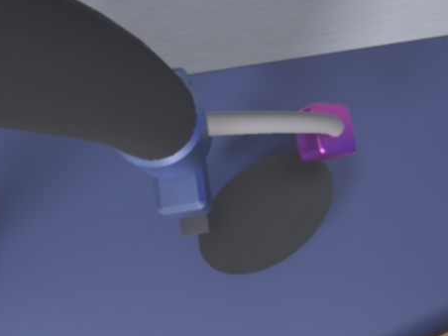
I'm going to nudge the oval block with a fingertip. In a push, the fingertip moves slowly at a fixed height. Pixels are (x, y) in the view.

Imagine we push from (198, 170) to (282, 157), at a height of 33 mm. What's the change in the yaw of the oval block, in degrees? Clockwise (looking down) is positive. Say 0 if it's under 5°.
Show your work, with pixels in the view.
In the view, it goes mostly right.
The center of mass is at (266, 213).
The push's line passes above the center of mass.
Pushing right, above the center of mass, turns it clockwise.
Answer: 11
